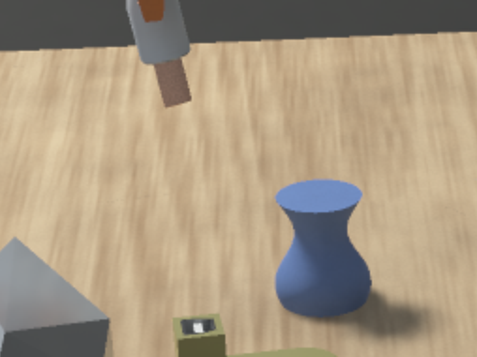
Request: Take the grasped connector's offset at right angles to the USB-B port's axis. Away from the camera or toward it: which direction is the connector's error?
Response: Away from the camera.
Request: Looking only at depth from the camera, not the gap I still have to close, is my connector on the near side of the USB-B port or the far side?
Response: It's on the far side.
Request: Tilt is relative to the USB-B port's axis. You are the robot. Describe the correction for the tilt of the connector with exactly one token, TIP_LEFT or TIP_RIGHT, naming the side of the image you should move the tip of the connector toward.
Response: TIP_LEFT
